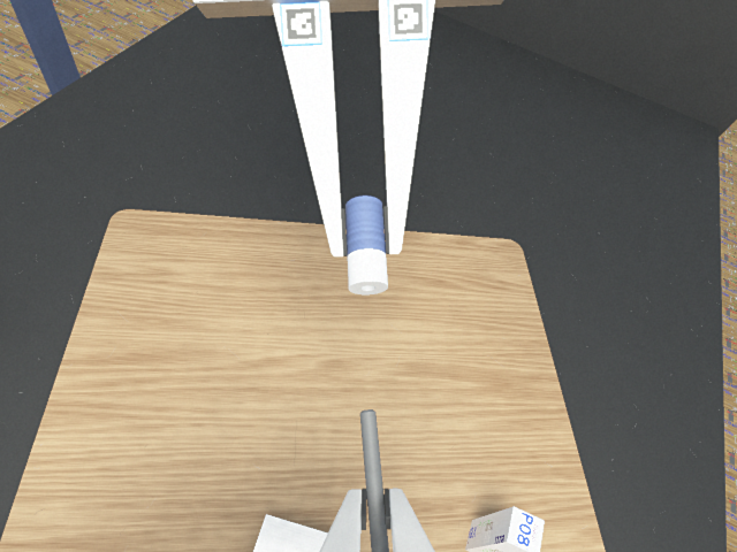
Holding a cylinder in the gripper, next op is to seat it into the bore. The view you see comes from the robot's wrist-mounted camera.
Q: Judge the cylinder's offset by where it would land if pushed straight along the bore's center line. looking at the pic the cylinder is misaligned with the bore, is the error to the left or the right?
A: to the left

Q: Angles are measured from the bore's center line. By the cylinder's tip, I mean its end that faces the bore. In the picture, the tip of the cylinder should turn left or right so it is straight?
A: right

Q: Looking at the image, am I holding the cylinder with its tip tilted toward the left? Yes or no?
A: Yes
